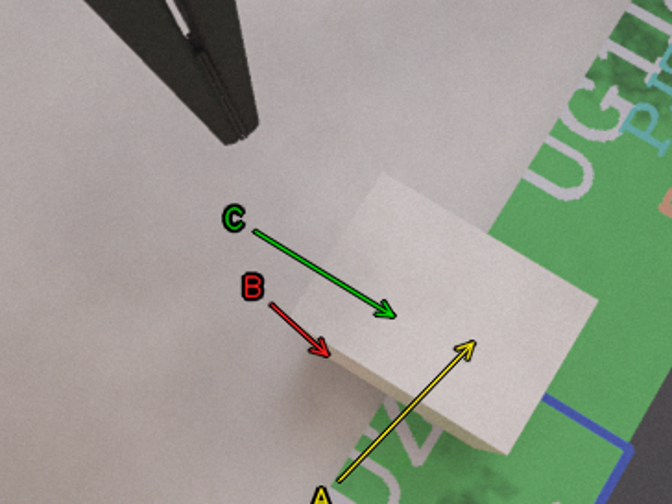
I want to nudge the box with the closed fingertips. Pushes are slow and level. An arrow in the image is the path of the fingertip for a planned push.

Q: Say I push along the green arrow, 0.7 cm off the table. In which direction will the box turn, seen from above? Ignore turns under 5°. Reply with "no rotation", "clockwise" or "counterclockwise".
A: no rotation
